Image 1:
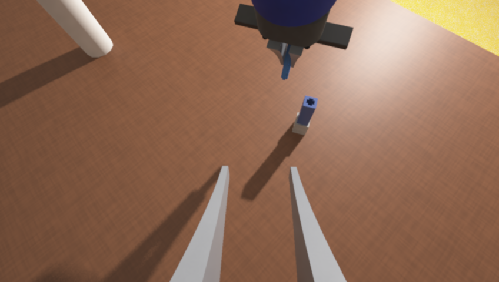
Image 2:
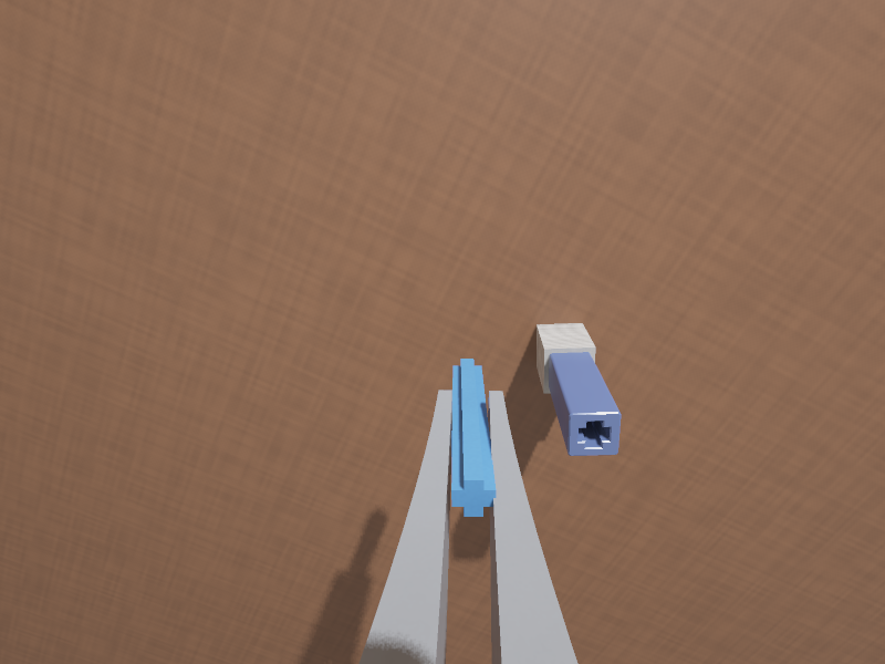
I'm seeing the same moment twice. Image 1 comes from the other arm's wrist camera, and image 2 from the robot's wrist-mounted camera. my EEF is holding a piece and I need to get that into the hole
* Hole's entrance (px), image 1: [310, 101]
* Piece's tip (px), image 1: [284, 77]
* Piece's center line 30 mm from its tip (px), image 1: [288, 58]
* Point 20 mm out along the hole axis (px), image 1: [314, 91]
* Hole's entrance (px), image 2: [594, 435]
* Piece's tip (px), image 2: [467, 371]
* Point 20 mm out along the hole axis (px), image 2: [611, 478]
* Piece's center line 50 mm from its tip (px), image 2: [473, 485]
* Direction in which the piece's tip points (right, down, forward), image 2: [0.01, -0.35, 0.94]
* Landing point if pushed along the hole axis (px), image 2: [467, 367]
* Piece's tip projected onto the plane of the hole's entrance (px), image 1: [284, 78]
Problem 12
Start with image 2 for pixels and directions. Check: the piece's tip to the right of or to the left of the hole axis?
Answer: Left
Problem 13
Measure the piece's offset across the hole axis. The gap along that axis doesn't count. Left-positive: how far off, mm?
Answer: 31.6 mm
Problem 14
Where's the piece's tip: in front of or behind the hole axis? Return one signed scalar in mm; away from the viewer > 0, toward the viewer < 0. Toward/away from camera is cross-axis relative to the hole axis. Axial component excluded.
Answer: -30.0
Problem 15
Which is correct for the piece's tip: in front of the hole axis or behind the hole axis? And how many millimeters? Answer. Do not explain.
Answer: In front, 30.0 mm
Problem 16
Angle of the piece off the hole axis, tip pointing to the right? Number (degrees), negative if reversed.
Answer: -2
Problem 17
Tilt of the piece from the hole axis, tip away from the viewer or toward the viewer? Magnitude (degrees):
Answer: Away, 1 degree
